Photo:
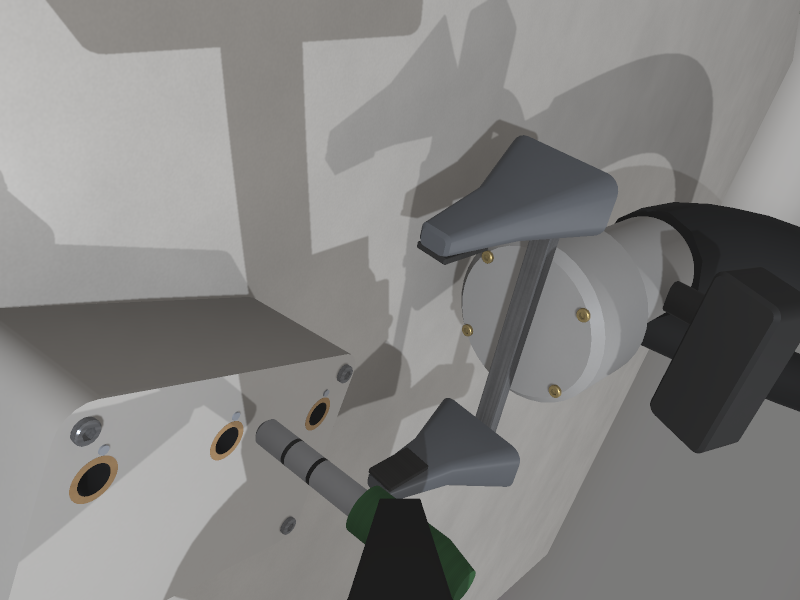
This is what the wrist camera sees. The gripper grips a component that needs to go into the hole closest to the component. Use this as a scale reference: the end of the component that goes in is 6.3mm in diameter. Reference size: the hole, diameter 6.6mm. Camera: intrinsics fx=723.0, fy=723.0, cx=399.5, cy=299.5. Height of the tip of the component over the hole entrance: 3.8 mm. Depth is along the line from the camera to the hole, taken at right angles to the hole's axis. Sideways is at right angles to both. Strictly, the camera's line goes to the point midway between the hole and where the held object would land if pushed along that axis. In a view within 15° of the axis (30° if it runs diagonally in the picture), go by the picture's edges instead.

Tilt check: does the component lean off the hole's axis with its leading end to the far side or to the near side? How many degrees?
far side, 3°

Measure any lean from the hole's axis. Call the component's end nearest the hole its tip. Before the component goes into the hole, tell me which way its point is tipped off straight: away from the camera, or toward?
Away

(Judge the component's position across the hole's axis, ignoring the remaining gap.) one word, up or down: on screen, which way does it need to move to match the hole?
down

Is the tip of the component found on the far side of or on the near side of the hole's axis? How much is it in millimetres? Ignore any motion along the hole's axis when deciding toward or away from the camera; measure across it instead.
far side, 3 mm

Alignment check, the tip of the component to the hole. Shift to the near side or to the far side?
near side

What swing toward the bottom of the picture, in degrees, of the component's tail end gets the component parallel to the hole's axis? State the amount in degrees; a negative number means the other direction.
-3

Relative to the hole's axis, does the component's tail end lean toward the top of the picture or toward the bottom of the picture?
down

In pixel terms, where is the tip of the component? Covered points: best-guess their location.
[263, 429]

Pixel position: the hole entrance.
[227, 440]

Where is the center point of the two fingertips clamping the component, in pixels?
[400, 531]

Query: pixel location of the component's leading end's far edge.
[268, 432]

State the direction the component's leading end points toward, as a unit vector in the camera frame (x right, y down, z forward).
[-0.76, -0.43, 0.49]

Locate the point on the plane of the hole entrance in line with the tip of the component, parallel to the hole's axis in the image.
[251, 420]
